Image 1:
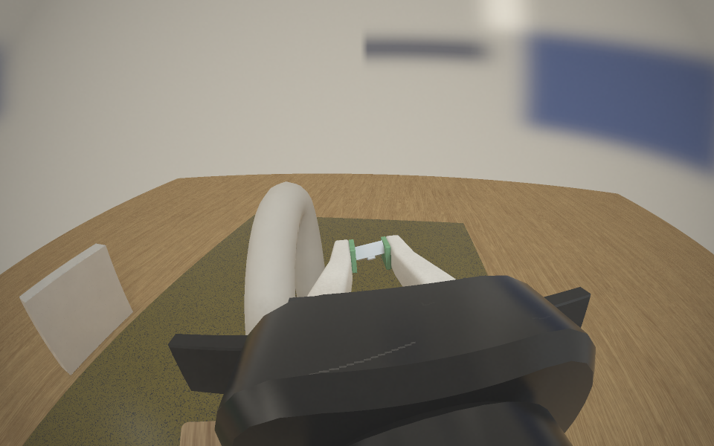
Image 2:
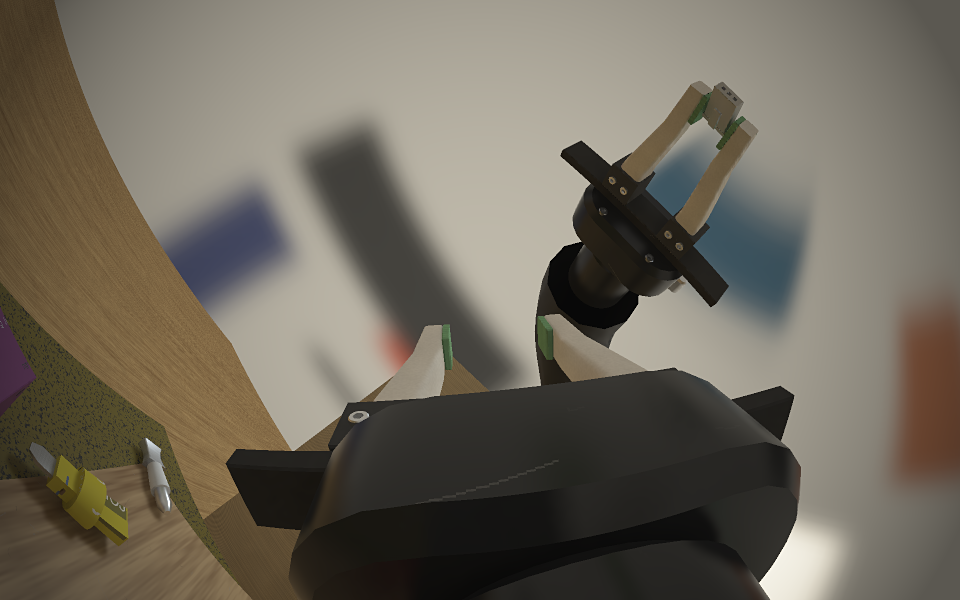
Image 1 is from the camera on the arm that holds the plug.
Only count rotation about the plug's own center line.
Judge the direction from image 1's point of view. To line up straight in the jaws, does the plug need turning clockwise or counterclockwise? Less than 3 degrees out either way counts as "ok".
clockwise
